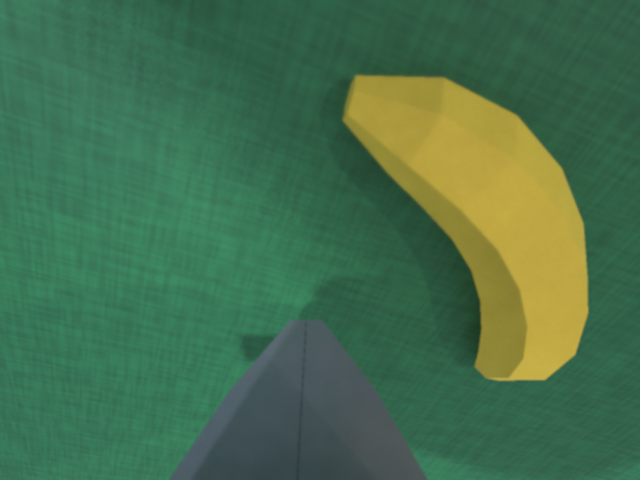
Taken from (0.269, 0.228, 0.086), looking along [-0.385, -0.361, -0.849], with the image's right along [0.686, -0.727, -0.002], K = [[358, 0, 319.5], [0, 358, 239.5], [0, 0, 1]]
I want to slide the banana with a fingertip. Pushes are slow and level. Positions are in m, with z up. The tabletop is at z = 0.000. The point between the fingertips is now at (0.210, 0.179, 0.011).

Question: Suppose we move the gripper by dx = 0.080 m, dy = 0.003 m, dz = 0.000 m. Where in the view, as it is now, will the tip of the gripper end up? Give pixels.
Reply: (562, 112)

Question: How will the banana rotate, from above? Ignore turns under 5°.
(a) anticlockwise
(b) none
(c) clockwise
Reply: c
